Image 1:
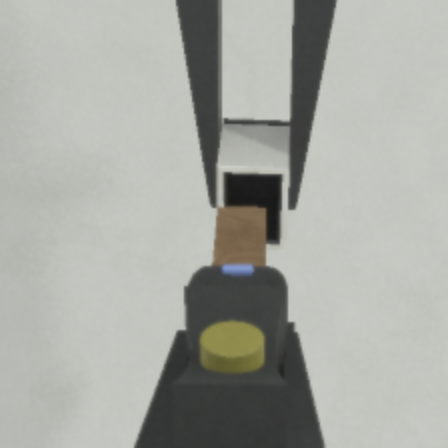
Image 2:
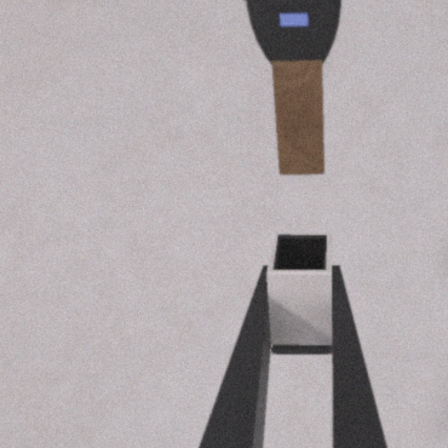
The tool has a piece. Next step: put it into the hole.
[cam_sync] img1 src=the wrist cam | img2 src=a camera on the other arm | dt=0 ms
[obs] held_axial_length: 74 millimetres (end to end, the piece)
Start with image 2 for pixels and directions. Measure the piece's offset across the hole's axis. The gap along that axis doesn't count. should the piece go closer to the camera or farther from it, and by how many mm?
farther from the camera, 8.7 mm
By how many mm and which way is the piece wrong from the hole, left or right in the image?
0.9 mm right
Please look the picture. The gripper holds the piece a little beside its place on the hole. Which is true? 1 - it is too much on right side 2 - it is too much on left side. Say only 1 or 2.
1
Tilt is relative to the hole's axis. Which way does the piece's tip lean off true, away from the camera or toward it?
Away
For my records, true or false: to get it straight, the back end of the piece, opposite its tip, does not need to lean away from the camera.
False
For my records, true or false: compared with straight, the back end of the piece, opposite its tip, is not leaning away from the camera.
True
